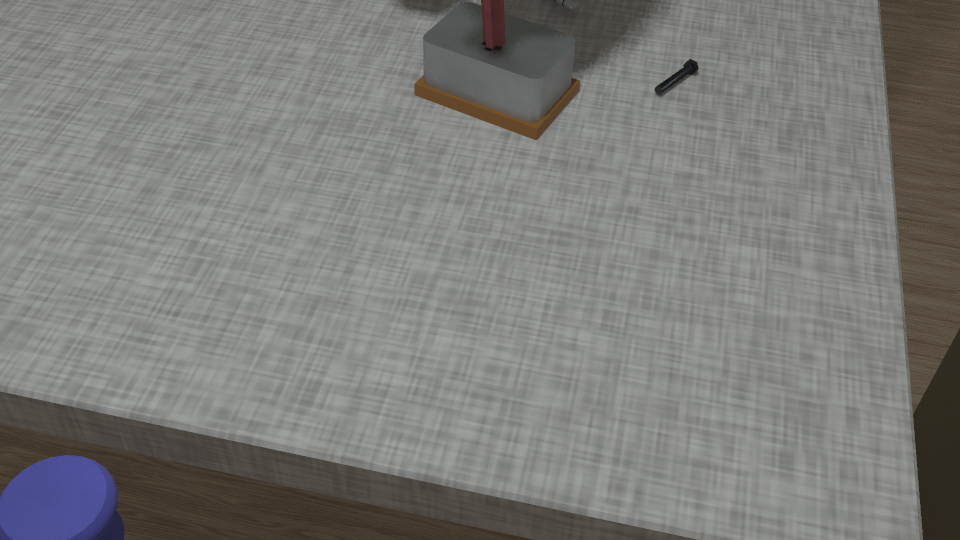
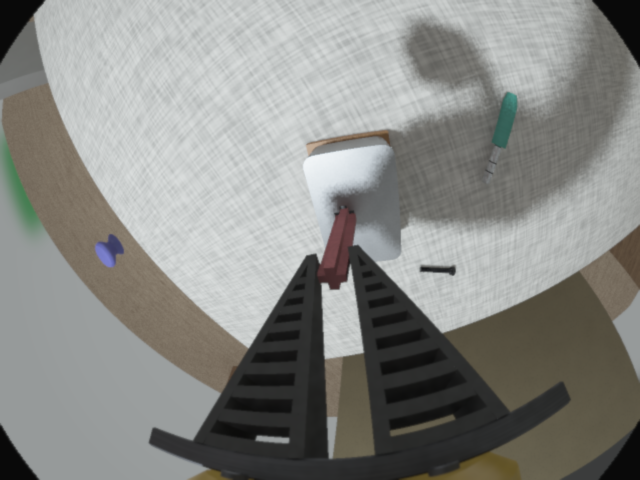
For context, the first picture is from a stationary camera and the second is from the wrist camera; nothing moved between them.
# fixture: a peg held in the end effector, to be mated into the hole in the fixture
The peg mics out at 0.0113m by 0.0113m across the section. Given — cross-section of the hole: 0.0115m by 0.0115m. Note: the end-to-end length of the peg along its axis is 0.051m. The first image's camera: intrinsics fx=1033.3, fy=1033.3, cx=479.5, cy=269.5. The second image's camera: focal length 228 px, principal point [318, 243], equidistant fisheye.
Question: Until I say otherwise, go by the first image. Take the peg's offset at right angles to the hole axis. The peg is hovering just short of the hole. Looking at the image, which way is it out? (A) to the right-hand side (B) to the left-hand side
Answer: A
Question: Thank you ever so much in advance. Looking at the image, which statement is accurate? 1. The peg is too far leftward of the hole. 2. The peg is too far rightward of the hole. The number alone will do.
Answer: 2
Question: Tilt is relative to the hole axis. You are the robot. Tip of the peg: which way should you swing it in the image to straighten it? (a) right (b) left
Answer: b
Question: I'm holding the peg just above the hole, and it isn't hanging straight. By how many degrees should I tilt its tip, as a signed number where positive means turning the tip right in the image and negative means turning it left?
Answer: -4°
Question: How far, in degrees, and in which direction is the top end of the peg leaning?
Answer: 4° to the left
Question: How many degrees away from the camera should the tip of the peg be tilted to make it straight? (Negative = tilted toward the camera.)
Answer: -2°
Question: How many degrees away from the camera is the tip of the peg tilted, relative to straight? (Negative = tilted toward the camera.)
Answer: 2°
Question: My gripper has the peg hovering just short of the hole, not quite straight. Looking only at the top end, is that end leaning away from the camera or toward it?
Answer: Toward the camera.
